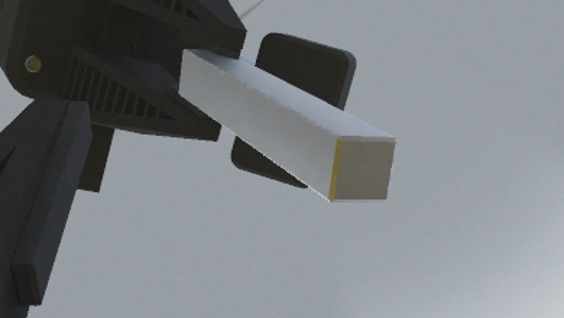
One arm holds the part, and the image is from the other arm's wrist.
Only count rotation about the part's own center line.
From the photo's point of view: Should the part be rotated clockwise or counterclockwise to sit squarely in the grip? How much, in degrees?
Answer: clockwise, 10 degrees
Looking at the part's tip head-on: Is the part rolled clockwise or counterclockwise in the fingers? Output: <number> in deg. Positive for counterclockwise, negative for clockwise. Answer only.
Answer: +10
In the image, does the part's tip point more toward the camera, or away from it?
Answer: toward
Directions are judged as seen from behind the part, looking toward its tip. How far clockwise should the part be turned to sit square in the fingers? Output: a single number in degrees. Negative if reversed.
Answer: -10
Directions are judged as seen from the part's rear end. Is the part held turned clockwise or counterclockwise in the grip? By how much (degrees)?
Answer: clockwise, 10 degrees
